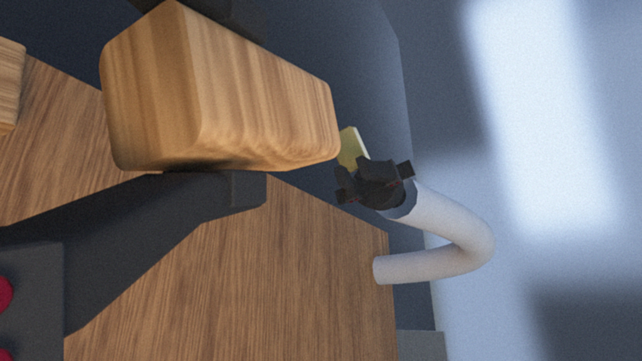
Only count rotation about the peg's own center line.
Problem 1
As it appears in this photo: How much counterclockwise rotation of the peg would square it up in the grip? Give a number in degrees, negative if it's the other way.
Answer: -12
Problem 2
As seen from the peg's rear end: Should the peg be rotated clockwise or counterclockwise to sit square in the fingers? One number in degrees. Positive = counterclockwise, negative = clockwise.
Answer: -12
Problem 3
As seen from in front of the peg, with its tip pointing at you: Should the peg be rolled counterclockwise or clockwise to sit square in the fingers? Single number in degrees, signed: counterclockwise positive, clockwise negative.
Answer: 12
